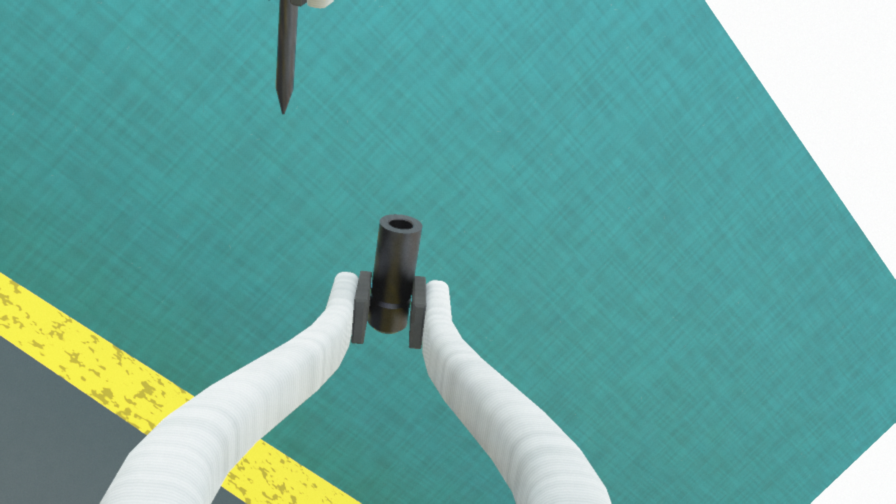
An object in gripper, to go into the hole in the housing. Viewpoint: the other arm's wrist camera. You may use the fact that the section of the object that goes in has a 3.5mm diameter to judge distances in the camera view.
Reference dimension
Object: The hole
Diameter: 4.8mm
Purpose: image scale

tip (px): (283, 114)
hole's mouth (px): (401, 223)
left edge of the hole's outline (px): (388, 222)
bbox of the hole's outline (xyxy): [389, 218, 413, 229]
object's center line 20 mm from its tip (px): (288, 11)
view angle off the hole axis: 65°
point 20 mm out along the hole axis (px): (415, 125)
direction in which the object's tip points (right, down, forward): [-0.16, 0.88, 0.45]
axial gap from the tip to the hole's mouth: 1.4 cm
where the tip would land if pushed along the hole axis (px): (280, 177)
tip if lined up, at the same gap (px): (410, 157)
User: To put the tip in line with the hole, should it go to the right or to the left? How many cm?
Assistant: right, 2.5 cm
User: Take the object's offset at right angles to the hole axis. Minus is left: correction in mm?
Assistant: 25 mm
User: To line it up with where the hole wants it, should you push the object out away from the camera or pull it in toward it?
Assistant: Pull in
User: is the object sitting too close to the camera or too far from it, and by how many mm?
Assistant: too far from the camera, 17 mm
